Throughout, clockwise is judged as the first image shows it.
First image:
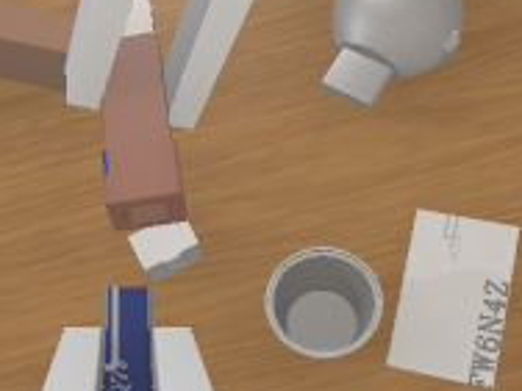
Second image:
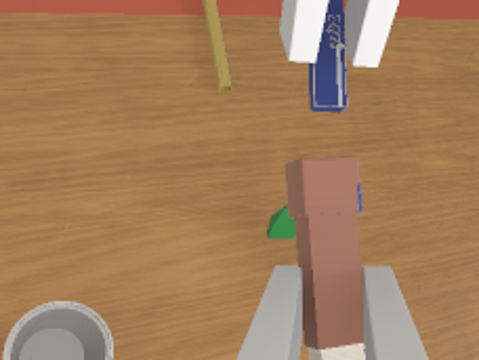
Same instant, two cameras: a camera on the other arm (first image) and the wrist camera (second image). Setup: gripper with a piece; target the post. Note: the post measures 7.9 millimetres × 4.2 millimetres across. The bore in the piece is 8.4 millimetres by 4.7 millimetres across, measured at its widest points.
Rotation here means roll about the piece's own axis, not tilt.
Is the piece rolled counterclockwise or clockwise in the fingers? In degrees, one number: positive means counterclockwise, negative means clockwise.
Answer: 27
